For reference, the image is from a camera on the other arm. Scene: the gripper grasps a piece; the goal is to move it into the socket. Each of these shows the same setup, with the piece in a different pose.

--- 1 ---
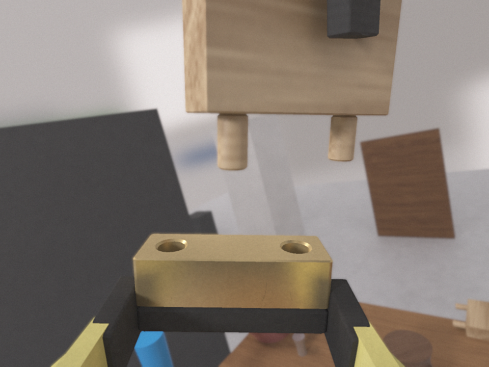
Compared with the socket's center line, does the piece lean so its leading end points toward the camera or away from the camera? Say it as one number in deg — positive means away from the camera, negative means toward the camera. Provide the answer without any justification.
0

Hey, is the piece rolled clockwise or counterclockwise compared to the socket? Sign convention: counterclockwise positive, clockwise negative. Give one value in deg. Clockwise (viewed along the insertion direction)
27

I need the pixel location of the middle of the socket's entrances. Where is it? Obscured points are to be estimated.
[233, 245]

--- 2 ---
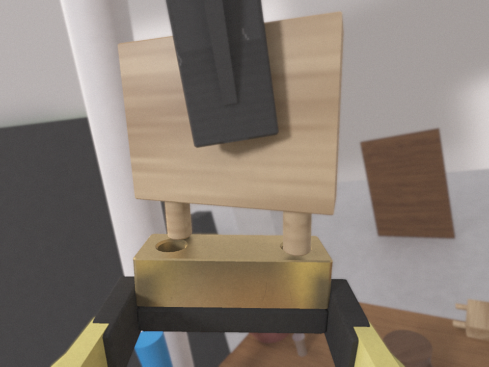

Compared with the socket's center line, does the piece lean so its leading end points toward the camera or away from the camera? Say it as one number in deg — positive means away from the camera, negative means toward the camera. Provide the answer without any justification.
0

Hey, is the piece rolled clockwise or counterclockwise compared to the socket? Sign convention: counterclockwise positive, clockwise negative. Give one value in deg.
-20

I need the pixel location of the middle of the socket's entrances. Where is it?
[233, 245]

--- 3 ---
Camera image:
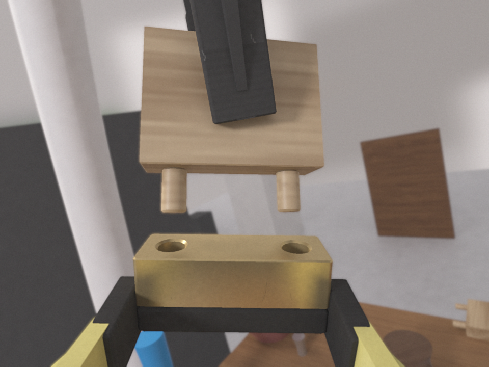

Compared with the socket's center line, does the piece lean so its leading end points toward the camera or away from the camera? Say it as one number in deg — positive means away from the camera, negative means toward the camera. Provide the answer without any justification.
-21

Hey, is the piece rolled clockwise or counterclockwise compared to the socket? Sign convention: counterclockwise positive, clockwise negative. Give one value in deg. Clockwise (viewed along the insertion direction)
11

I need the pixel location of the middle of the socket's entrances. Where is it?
[233, 245]

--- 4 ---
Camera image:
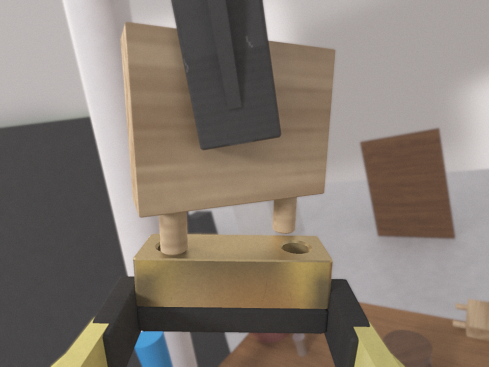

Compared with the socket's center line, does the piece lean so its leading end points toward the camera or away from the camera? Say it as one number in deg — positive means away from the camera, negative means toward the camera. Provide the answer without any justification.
0

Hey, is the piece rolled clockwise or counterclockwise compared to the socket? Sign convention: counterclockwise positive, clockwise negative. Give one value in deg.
25

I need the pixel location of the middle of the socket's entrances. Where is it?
[233, 245]

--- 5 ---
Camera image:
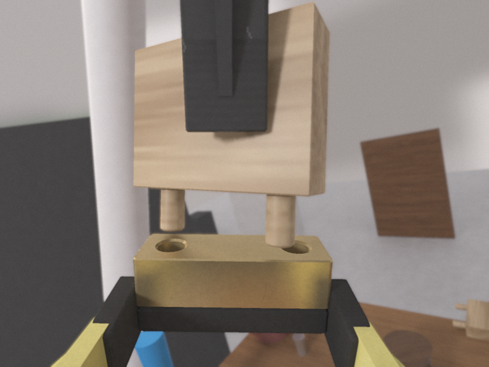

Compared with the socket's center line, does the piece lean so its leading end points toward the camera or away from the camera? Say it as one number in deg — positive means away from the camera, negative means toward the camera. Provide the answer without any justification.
-11

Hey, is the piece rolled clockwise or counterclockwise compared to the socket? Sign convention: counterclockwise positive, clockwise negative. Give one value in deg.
-29

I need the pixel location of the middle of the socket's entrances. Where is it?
[233, 245]
